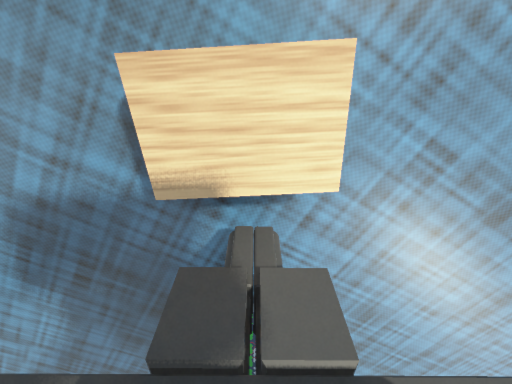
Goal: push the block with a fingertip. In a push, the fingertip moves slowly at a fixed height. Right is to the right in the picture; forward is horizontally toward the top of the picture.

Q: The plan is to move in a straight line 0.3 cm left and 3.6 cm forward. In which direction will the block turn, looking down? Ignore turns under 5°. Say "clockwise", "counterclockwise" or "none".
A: none

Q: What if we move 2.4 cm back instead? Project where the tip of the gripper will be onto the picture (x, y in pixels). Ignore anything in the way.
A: (254, 292)

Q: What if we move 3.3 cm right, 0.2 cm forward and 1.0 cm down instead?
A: (334, 229)

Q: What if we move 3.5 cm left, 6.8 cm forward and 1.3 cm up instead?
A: (79, 35)

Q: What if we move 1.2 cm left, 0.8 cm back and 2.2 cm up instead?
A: (216, 315)
